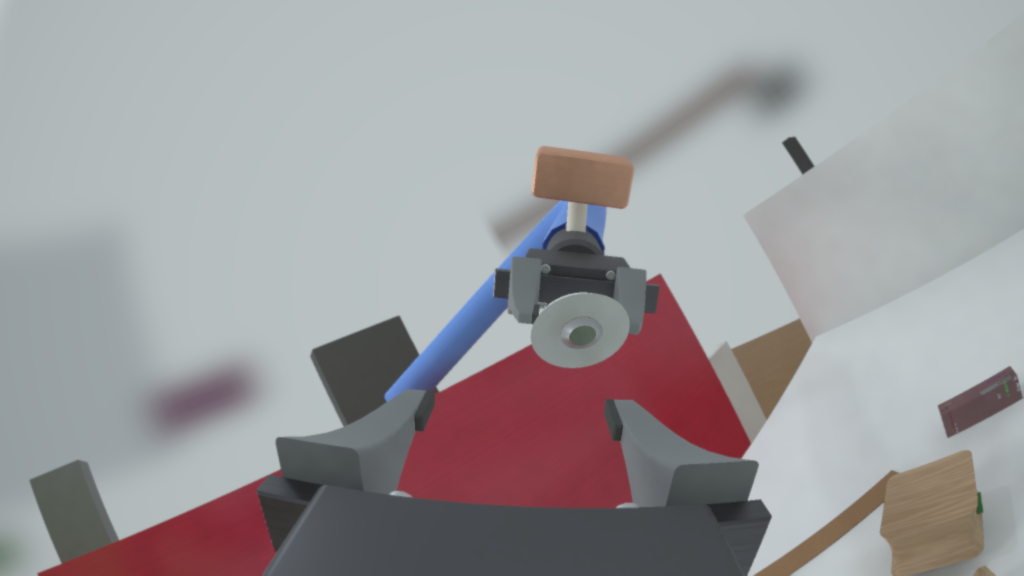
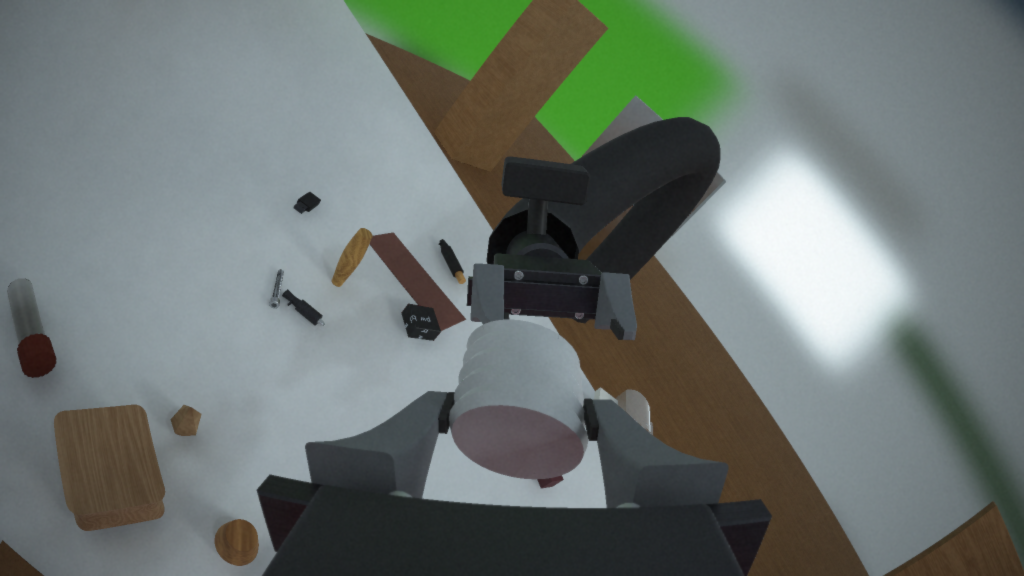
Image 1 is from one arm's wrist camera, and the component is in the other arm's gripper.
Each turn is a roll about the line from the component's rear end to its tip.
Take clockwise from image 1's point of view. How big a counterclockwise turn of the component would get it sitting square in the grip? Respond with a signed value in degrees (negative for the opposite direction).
-20

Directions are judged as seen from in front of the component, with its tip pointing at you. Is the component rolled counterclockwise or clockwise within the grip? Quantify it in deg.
Counterclockwise, 20°

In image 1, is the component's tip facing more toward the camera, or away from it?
Toward

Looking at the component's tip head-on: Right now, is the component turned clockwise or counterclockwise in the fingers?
Counterclockwise
